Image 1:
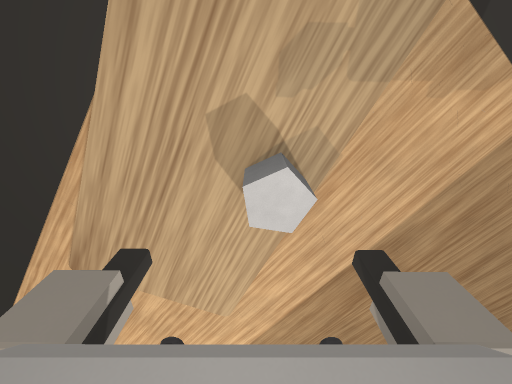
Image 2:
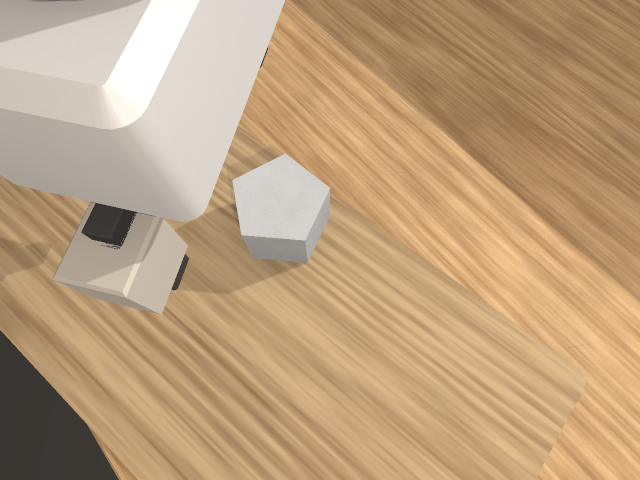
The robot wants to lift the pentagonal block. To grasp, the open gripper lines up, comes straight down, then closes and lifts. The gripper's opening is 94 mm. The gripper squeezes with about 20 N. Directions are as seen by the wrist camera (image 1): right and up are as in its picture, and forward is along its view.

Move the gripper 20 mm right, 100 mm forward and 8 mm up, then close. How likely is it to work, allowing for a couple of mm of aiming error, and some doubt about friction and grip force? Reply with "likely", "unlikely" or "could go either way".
likely

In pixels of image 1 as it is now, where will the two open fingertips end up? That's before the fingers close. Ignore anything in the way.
(225, 215) and (324, 216)

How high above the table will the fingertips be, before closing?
24 mm

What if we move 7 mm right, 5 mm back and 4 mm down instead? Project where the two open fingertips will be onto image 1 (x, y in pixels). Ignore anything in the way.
(160, 268) and (374, 269)

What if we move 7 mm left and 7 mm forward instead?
(144, 252) and (332, 253)

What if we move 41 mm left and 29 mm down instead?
(62, 317) and (265, 318)
